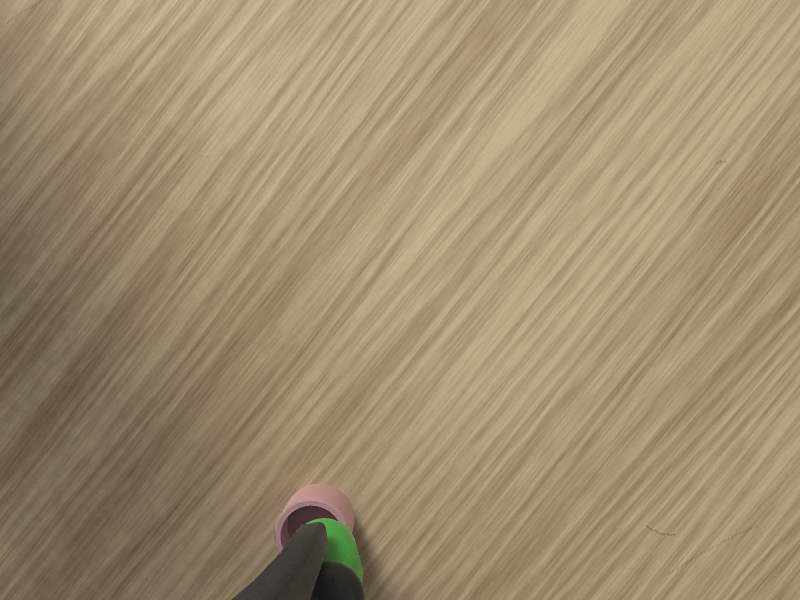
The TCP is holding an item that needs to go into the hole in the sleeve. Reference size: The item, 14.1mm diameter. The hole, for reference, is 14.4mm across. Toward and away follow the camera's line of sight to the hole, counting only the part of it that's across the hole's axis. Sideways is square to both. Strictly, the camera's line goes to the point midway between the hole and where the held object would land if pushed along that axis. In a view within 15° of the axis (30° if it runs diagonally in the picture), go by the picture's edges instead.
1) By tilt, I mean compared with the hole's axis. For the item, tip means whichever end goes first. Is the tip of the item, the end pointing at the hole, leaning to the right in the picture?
No

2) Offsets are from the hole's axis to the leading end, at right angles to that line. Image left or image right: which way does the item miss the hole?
Image right

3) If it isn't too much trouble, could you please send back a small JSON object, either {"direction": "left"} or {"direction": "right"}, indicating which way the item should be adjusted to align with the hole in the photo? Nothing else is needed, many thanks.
{"direction": "left"}

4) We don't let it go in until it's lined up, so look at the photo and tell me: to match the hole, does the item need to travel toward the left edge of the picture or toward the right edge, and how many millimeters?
Toward the left edge, 3.6 mm

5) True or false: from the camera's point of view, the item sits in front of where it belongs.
True

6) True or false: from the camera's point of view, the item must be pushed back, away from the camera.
True

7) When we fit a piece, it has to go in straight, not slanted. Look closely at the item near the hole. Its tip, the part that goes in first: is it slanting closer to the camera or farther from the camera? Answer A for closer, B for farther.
B

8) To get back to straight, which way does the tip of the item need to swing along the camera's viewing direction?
Toward the camera

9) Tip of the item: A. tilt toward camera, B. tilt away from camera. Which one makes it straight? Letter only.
A
